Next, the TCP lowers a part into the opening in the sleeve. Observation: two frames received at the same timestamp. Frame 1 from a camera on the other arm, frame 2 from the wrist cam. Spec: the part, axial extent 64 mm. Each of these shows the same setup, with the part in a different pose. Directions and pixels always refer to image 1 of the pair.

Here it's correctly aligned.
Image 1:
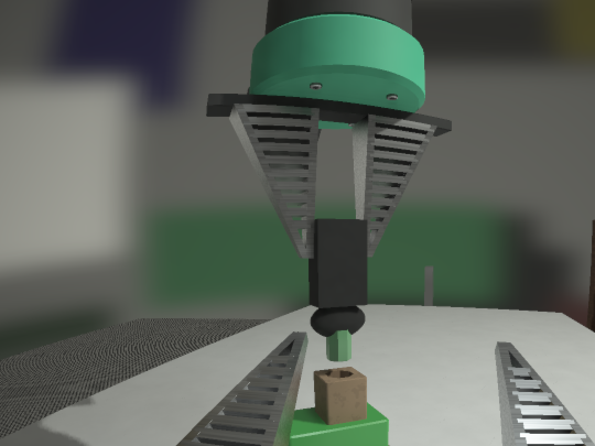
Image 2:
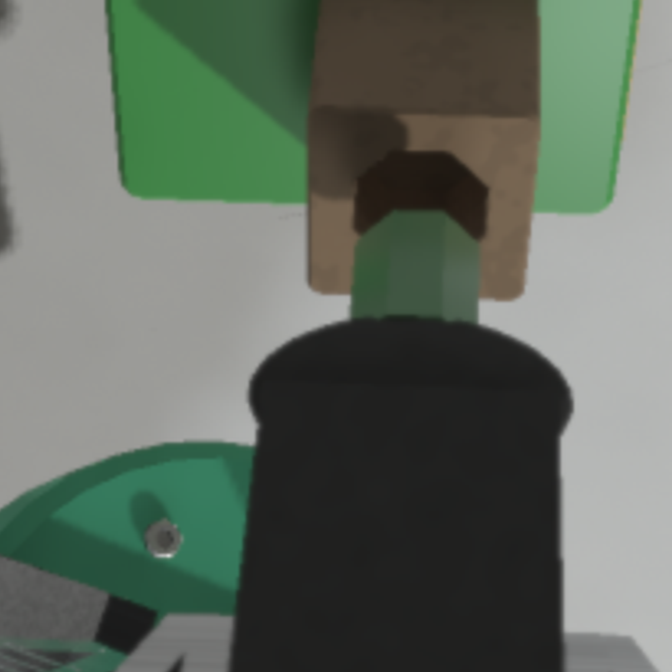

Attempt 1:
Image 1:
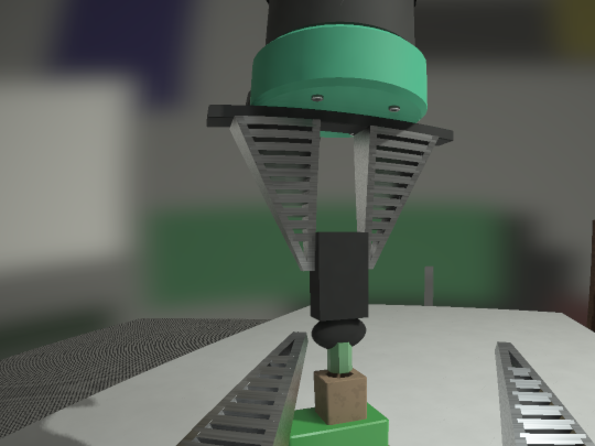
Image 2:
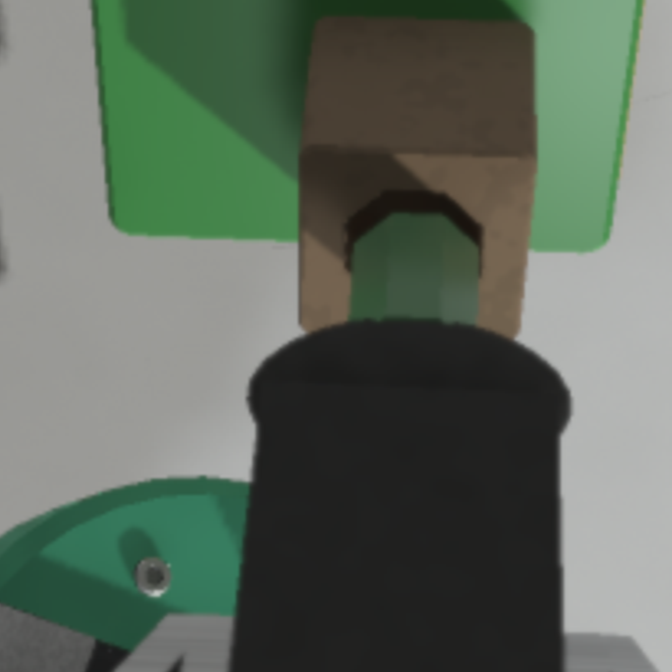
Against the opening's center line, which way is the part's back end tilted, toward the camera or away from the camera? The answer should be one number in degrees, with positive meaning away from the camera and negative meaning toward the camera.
0

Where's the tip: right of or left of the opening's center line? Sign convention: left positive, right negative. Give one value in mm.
0

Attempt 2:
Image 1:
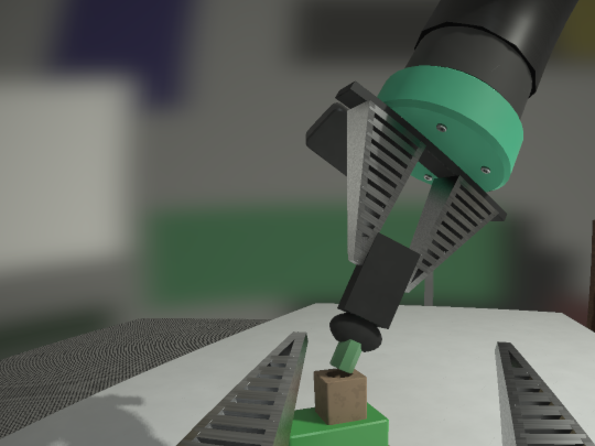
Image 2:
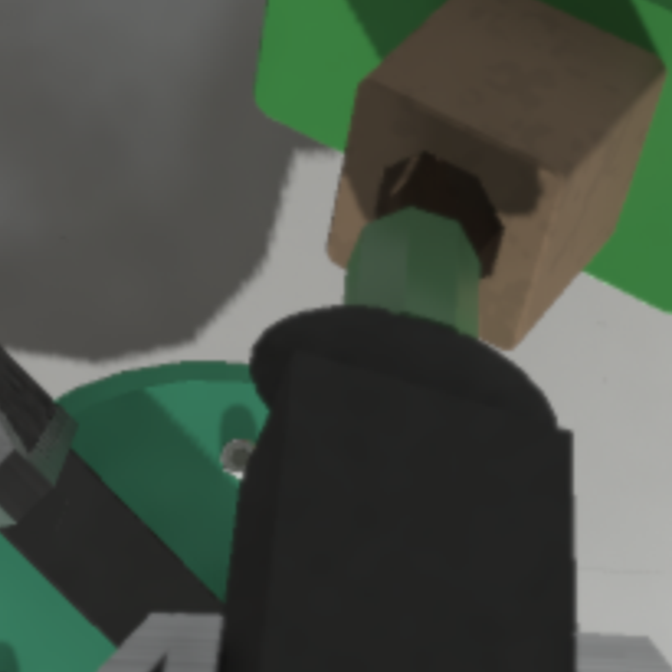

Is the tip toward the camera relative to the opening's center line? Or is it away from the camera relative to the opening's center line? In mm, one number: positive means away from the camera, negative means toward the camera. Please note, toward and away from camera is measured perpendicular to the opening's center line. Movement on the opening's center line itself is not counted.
-2

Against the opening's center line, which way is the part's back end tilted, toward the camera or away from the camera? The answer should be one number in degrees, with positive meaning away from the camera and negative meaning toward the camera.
12

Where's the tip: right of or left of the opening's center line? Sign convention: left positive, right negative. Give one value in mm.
-1

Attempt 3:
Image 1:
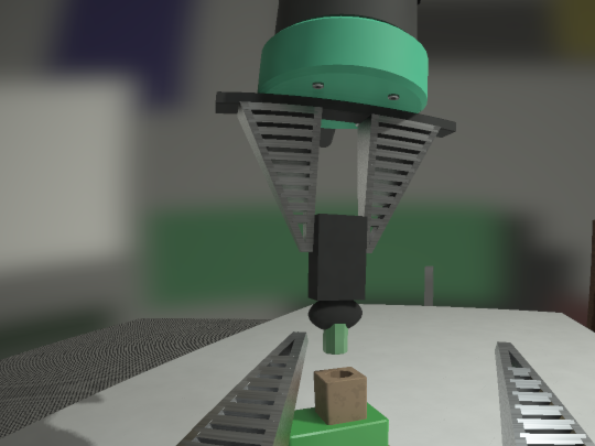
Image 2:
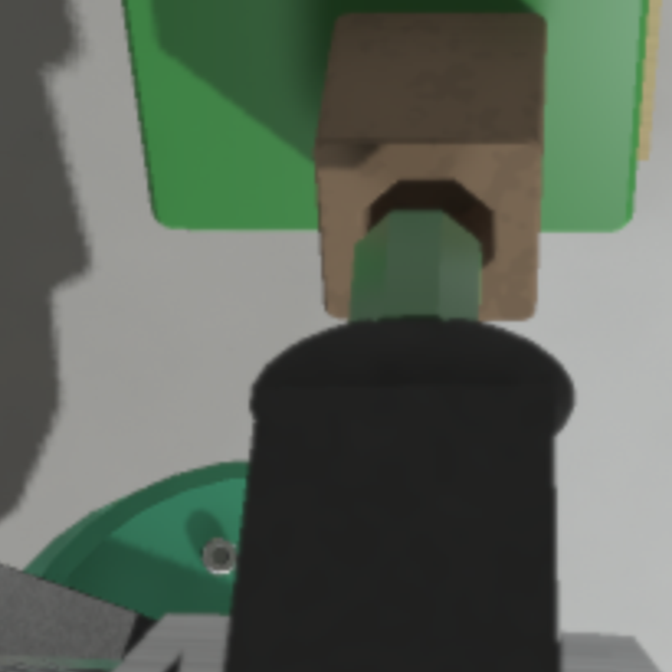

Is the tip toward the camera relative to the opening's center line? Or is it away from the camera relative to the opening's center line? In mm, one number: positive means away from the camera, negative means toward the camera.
4

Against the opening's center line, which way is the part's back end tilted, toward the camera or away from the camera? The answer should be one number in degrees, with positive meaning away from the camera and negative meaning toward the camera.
1

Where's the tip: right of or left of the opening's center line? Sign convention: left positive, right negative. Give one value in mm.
2
